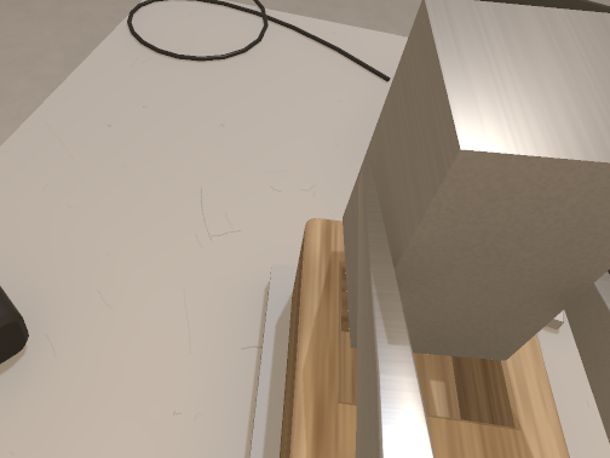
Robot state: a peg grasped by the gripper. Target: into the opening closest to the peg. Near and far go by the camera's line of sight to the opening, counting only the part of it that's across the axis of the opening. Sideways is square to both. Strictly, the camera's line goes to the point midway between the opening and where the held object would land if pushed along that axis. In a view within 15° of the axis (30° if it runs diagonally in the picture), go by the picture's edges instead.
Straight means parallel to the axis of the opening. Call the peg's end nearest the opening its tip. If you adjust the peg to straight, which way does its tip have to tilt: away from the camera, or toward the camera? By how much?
Toward the camera, 5.8 degrees
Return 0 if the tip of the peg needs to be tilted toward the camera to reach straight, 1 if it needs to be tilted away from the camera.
0
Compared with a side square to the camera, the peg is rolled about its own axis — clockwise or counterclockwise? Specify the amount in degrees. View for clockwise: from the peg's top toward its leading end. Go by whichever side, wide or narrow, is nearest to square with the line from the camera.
Counterclockwise, 34.2 degrees
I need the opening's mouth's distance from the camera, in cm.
16.1 cm
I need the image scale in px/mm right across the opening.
4.2
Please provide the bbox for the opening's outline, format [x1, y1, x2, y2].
[341, 264, 516, 425]
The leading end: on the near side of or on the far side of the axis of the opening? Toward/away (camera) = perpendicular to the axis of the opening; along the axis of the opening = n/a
Far side
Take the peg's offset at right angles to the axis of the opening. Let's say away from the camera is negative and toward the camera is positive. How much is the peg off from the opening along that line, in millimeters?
-9 mm
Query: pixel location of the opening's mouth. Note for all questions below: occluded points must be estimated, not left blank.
[420, 336]
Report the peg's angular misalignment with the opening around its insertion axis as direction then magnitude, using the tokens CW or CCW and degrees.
CCW 4.6
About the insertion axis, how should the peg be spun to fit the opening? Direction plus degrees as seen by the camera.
CW 4.6°
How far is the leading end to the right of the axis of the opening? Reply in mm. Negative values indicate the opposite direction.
-6
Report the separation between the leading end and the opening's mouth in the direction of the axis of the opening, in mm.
7 mm
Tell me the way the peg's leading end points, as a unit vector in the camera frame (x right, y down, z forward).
[-0.07, 0.62, 0.78]
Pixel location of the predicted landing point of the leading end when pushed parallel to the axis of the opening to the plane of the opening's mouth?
[411, 299]
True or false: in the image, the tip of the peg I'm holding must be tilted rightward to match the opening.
True
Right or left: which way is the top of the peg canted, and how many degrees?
Right, 5.1 degrees
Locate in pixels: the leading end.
[417, 283]
